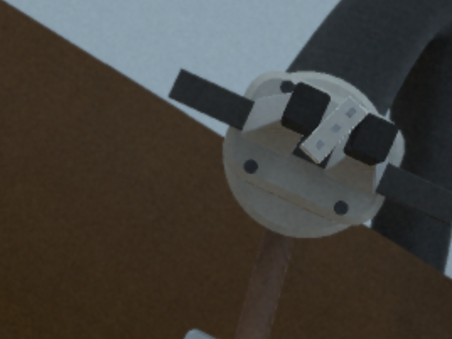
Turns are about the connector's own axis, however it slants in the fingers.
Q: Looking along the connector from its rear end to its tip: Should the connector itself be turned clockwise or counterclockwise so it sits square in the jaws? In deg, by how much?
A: clockwise, 20 degrees
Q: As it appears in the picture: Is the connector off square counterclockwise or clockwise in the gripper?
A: clockwise
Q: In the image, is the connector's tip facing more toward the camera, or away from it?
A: toward
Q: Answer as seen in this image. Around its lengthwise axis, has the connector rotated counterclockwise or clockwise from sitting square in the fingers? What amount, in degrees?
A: clockwise, 20 degrees
